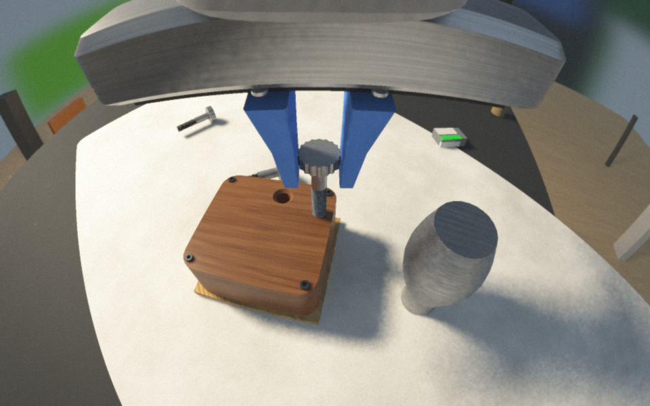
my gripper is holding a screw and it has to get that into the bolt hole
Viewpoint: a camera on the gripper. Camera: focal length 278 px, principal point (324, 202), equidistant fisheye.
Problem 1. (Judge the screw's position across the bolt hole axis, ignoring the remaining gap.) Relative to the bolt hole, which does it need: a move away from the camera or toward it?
away
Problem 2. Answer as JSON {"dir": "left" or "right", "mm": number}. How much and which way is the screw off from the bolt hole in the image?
{"dir": "right", "mm": 19.7}
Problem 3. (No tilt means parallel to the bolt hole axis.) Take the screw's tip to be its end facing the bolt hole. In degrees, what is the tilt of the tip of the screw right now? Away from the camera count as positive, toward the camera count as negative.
+3°
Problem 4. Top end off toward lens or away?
toward
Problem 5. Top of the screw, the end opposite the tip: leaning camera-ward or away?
Camera-ward
